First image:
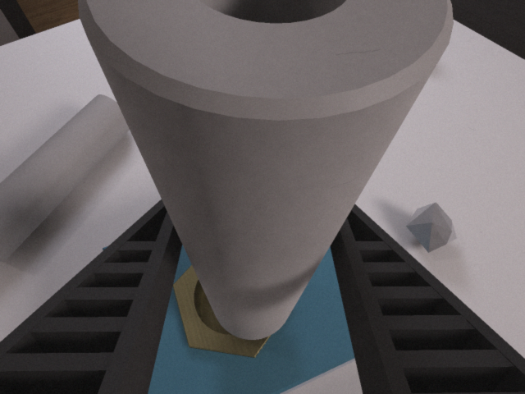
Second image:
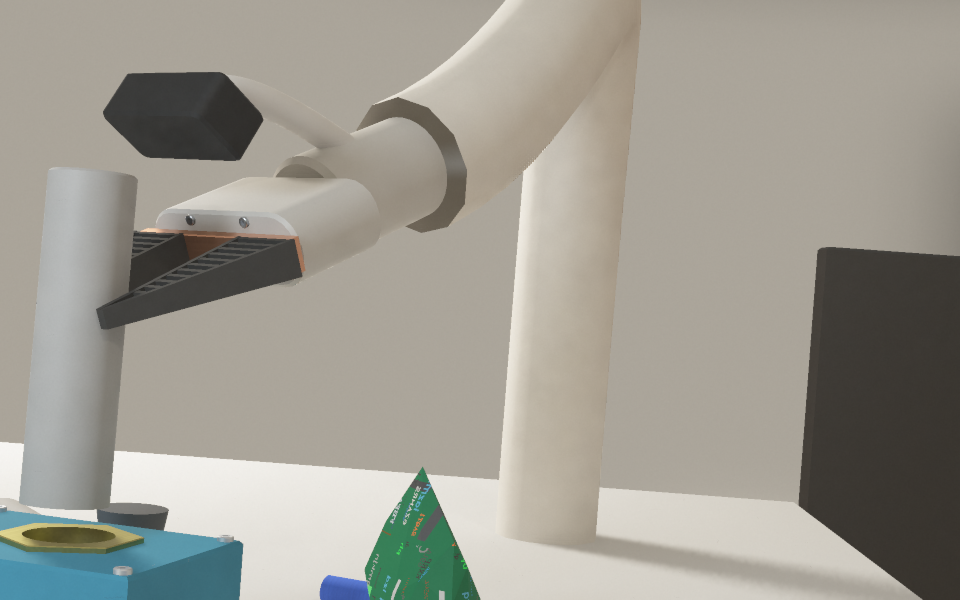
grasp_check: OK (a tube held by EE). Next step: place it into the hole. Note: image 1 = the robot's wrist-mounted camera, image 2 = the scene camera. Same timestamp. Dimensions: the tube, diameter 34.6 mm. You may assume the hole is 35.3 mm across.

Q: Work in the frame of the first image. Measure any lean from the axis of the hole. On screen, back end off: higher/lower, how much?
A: Lower, 2°
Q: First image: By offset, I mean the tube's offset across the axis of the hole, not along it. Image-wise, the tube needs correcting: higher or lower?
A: Higher
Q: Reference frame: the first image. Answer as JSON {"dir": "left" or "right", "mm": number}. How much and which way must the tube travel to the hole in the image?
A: {"dir": "left", "mm": 9}
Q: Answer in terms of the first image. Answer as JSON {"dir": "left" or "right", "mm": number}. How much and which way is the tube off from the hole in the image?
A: {"dir": "right", "mm": 9}
